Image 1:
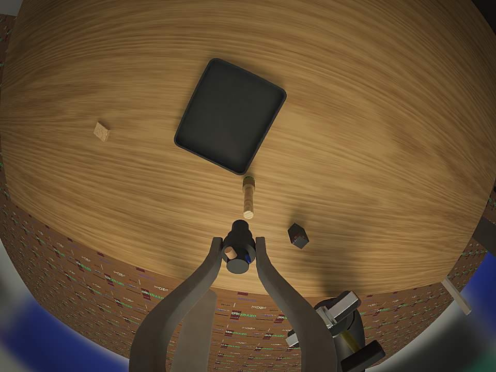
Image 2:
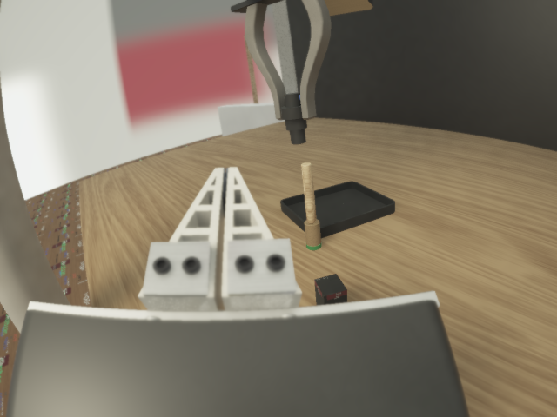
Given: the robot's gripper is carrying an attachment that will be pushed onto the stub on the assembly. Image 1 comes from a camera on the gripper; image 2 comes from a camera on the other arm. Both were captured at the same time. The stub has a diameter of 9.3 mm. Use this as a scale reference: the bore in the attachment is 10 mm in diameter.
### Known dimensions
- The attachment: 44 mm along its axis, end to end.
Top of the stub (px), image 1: (248, 214)
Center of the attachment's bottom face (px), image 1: (240, 226)
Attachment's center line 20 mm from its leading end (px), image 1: (239, 242)
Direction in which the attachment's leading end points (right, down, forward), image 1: [0.01, -0.39, 0.92]
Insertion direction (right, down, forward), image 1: [0.01, -0.36, 0.93]
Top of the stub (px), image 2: (306, 164)
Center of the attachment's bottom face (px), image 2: (298, 142)
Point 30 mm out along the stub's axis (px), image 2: (302, 131)
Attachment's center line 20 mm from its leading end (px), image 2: (295, 120)
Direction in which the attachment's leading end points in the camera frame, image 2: [0.15, 0.89, 0.43]
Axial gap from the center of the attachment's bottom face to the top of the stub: 19.3 mm
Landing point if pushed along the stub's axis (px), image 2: (301, 163)
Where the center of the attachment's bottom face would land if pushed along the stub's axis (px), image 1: (241, 214)
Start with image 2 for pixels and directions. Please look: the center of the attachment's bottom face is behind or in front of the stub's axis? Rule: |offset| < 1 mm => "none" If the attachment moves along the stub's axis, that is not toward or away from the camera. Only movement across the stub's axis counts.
Behind
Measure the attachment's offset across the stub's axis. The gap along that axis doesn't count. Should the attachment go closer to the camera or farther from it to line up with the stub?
Closer
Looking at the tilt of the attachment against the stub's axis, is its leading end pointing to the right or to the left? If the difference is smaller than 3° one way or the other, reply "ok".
ok
